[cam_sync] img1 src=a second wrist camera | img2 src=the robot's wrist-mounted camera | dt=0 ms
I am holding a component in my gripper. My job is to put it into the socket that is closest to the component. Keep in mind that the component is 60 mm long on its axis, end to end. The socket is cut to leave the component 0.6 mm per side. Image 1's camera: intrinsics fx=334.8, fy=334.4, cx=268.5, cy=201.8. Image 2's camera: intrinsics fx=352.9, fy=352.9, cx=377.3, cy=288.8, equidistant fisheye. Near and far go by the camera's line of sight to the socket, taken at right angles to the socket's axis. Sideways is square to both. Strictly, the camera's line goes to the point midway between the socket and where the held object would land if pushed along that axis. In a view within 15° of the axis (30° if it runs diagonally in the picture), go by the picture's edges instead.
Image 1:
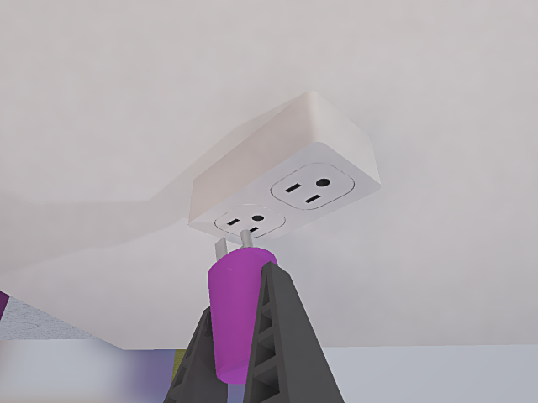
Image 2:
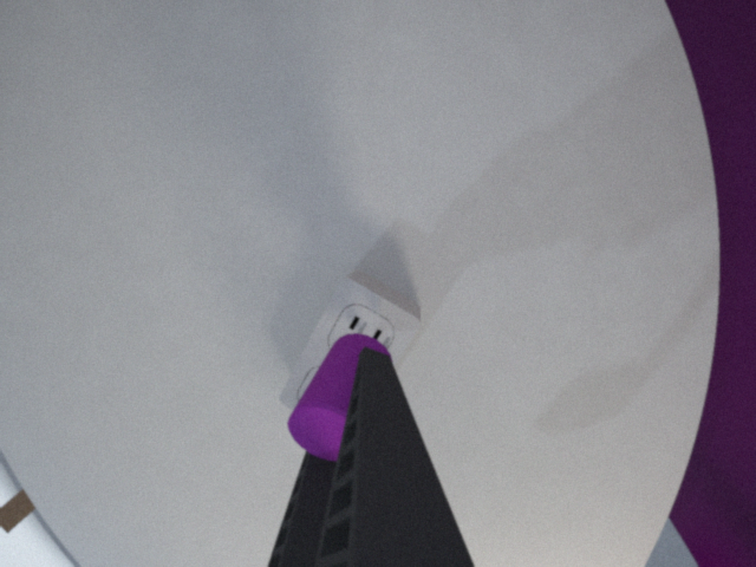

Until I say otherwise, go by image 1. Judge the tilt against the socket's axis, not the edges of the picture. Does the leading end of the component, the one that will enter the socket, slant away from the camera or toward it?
away
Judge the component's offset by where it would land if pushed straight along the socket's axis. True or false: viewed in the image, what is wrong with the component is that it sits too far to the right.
False
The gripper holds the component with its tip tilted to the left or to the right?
The tip is tilted to the left.
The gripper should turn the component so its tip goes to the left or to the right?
So the tip goes to the right.
